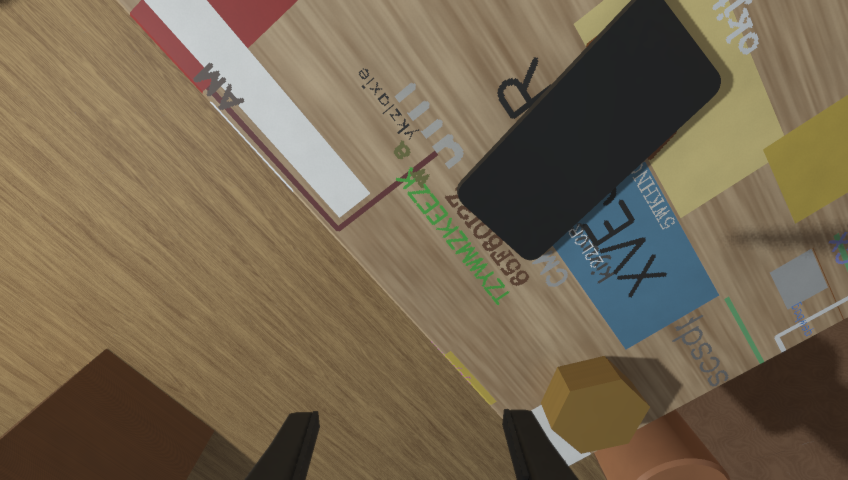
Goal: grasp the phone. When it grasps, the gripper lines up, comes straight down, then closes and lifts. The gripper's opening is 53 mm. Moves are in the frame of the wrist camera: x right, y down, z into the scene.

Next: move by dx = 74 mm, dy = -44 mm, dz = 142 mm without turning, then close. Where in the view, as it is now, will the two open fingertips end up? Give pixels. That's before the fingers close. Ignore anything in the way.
[491, 250] and [572, 250]

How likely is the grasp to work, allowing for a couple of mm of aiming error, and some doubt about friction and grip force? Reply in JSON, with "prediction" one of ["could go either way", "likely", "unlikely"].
{"prediction": "unlikely"}
